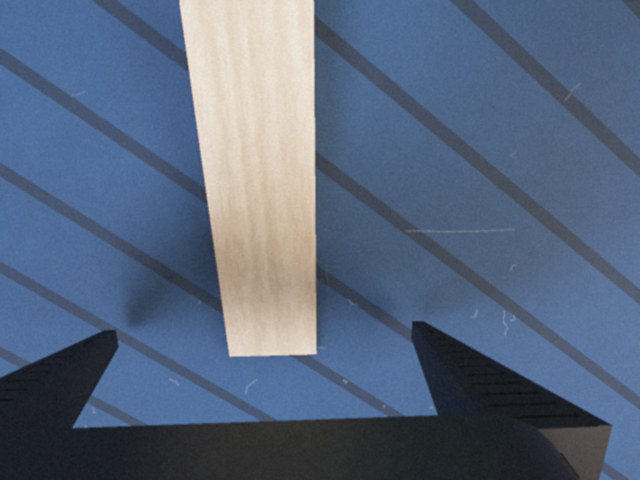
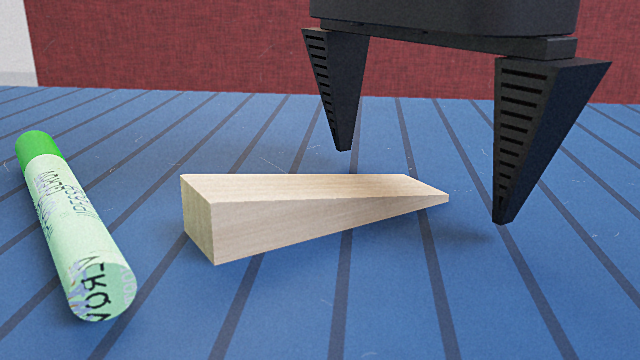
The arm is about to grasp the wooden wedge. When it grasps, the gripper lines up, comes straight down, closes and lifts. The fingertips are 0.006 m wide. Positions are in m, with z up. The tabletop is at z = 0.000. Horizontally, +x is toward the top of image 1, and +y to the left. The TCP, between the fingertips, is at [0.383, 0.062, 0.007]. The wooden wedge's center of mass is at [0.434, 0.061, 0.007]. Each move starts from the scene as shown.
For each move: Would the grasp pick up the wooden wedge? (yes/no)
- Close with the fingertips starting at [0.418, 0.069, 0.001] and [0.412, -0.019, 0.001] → no
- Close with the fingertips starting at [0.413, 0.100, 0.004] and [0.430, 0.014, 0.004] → yes
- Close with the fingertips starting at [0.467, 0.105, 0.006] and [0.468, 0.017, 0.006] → yes
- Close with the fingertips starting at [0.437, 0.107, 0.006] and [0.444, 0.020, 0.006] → yes
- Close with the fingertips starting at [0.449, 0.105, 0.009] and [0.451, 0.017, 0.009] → yes
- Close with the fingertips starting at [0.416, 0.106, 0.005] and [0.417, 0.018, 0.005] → yes
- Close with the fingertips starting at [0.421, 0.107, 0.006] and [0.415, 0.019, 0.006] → yes
